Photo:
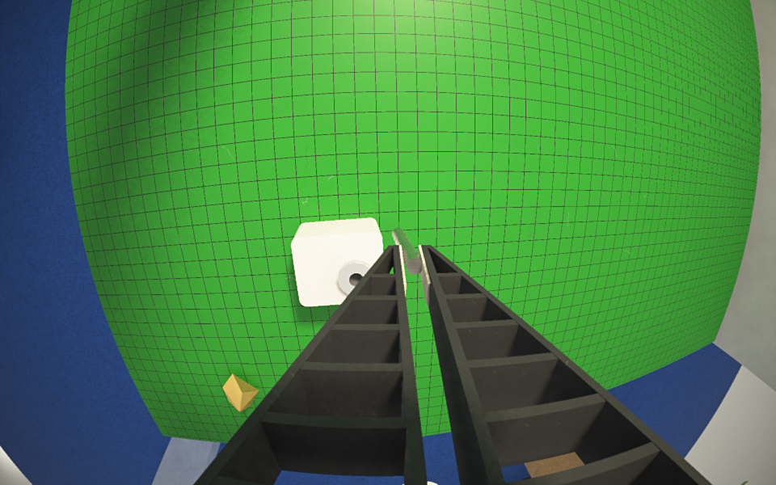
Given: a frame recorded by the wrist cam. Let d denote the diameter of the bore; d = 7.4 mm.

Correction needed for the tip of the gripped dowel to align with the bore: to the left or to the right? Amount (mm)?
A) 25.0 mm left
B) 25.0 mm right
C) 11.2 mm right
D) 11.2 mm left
A
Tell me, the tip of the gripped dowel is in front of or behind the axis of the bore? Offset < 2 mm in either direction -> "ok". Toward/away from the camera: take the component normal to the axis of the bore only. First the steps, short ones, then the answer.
Tip at (398, 233), bore at (356, 279)
Gap along the axis ≈ 6.4 mm
Pushed straight in, it lands at (396, 229)
Its miss has a component of 38.6 px toward the viewer
Scale that way ≈ 1.9 px/mm
Offset = 38.6 / 1.9 = 20.3 mm
Answer: In front
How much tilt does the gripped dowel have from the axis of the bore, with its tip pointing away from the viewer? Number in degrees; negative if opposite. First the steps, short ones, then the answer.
Tip at (398, 233)
30 mm back along its center line: (408, 253)
If it were straight, that would be at (409, 256)
The difference has a component of 3.2 px toward the viewer
At about 2.44 px/mm, that's 3.2 / 2.44 = 1.3 mm
Its back end leans asin(1.3 / 30) = 2° that way, so its tip points away from the viewer
Answer: 2
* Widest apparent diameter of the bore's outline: 15 px
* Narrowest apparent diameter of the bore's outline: 13 px
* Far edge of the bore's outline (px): (358, 286)
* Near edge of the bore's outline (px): (354, 273)
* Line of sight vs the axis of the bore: 24 degrees
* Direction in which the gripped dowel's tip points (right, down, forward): [-0.09, -0.28, 0.96]
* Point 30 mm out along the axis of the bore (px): (358, 309)
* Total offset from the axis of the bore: 32.2 mm
